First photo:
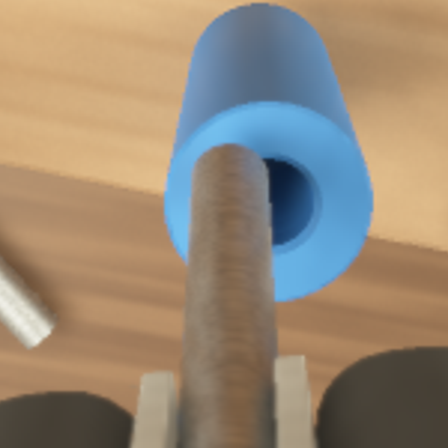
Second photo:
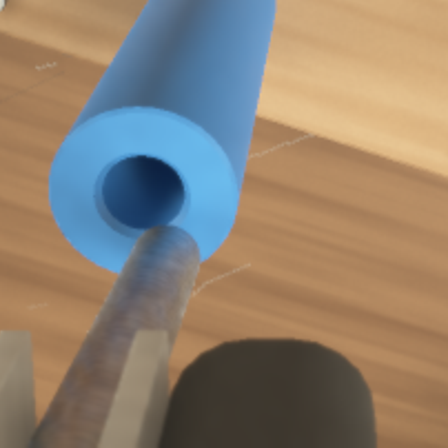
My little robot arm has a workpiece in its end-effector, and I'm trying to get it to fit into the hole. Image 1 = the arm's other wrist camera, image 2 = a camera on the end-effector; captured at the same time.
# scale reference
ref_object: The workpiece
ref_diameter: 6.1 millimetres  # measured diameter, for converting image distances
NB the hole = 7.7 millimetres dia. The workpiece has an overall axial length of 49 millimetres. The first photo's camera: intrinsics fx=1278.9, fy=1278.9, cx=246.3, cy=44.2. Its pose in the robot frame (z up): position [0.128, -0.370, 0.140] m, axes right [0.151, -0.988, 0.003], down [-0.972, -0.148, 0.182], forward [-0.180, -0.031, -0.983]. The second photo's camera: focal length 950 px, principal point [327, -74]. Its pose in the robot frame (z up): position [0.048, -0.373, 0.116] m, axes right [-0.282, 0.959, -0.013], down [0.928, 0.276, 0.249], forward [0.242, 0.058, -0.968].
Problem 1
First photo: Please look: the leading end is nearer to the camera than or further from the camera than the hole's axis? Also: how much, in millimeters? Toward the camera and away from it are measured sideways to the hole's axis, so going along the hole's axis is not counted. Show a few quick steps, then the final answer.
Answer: The first photo: leading end at [229, 177], hole at [268, 205]
The second photo: leading end at [166, 258], hole at [142, 196]
Let g be the gap along the axis, d the offset away from the first photo's camera, and s the offset to the right in the first photo
s ≈ -3.1 mm
In the first photo it looks -2.4 mm out along the axis: 0.3 g + 0.95 d + 0.05 s = -2.4
In the second photo it looks 4.2 mm out along the axis: 0.53 g - 0.82 d + 0.22 s = 4.2
Solving: g = 3.7 mm, d = -3.5 mm
So: 3.5 mm nearer
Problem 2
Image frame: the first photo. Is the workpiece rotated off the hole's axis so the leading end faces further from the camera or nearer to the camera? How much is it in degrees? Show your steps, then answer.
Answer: Leading end at [229, 177]
30 mm back along its center line: [230, 426]
If it were straight, that would be at [224, 327]
The difference has a component of 104.3 px further from the camera
At about 16.26 px/mm, that's 104.3 / 16.26 = 6.4 mm
Its tail end leans asin(6.4 / 30) = 12° that way, so its leading end points nearer to the camera
So: 12° nearer
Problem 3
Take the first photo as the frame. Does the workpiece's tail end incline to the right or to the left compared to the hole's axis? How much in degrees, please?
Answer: 0°
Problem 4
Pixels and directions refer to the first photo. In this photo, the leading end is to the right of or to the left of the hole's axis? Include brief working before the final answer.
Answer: Leading end at [229, 177], hole at [268, 205]
Gap along the axis ≈ 3.8 mm
Pushed straight in, it lands at [230, 164]
Its miss has a component of 37.8 px to the left
Scale that way ≈ 12.04 px/mm
Offset = 37.8 / 12.04 = 3.1 mm
So: left
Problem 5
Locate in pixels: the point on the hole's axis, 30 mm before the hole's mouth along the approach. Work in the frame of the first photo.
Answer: [278, 357]
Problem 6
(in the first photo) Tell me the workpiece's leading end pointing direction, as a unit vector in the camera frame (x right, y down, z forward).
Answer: [-0.01, -0.39, 0.92]
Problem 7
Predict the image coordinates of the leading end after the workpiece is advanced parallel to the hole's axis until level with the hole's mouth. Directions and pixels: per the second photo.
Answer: [173, 234]
